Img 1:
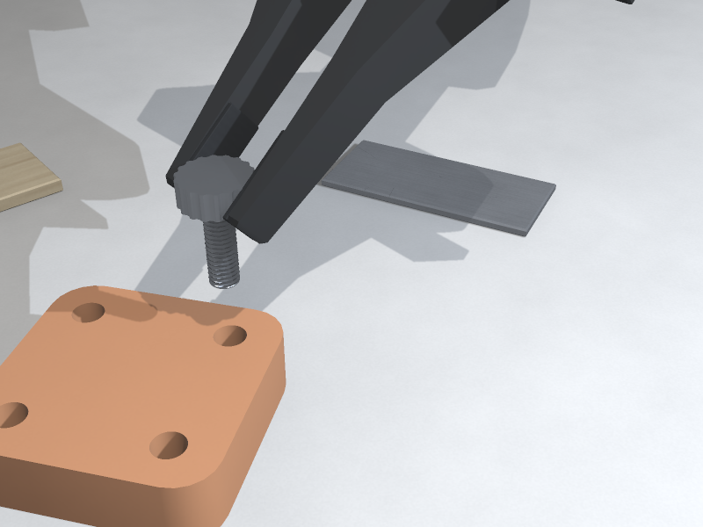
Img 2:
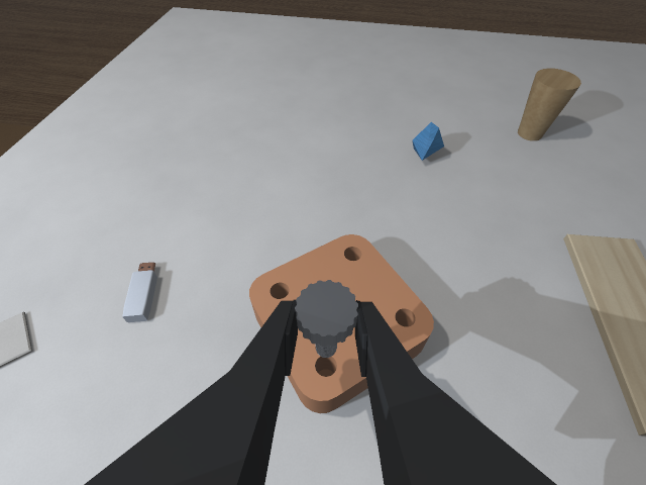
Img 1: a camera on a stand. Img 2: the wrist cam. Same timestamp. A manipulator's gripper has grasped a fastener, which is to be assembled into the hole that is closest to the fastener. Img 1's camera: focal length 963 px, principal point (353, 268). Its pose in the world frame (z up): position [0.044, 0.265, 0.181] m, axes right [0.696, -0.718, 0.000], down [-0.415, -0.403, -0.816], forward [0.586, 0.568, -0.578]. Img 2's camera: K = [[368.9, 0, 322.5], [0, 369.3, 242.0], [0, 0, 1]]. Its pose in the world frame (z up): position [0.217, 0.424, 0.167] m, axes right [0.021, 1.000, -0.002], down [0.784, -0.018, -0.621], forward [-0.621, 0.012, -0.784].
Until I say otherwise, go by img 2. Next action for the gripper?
It's lined up and straight, so push it straight in.
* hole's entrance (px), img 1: (230, 335)
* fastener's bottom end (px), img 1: (224, 280)
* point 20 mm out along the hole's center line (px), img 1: (224, 274)
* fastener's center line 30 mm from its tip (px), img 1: (214, 177)
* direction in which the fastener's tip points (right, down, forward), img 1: [0.00, 0.81, 0.58]
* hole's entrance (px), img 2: (326, 365)
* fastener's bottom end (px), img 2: (326, 347)
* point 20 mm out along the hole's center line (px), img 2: (326, 345)
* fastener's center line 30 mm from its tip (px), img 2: (326, 308)
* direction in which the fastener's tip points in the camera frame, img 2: [0.00, 0.62, 0.78]
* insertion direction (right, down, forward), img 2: [0.00, 0.62, 0.78]
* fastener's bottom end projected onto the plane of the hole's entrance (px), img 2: (325, 365)
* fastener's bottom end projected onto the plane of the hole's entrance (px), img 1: (230, 335)
